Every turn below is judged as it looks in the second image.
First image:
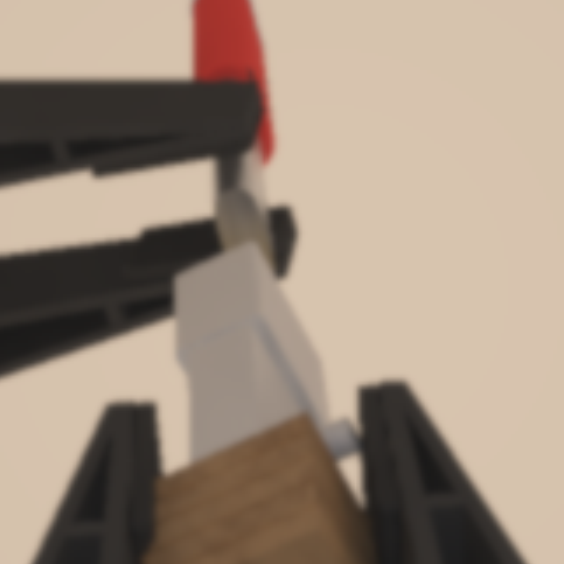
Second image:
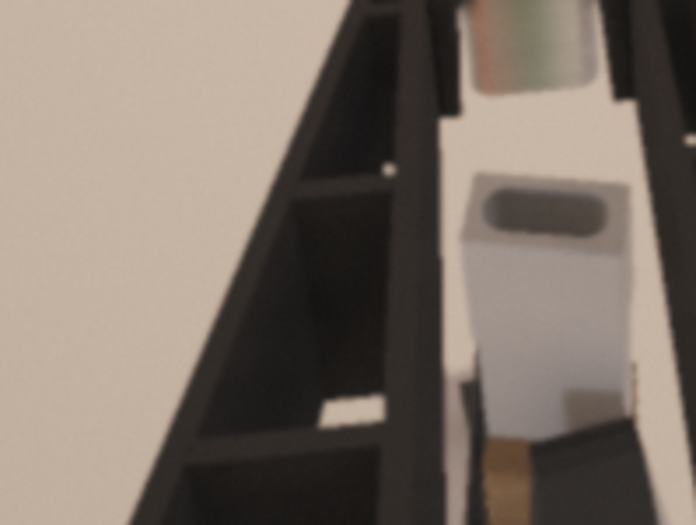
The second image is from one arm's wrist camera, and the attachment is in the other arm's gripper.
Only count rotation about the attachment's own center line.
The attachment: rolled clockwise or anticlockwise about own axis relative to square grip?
clockwise

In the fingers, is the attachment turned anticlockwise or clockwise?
clockwise

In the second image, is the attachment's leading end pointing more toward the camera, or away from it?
toward
